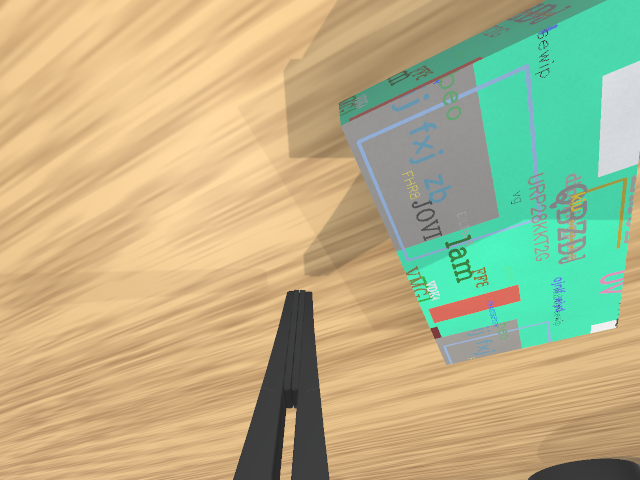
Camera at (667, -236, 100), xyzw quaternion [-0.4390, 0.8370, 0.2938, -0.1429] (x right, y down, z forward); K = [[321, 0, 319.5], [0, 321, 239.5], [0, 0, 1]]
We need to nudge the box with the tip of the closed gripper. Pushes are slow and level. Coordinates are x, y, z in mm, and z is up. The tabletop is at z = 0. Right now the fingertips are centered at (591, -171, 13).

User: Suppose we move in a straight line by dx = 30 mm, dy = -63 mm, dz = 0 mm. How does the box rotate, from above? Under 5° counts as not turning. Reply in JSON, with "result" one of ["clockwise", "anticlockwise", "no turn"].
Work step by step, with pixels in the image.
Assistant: The push goes from (300, 299) to (412, 158).
In the image, it goes mostly up.
The center of mass is at (497, 230). Projected to the push's height, it's at (500, 236).
The push's line passes left of the center of mass.
Pushing up, left of the center of mass, turns it clockwise.
Answer: {"result": "clockwise"}
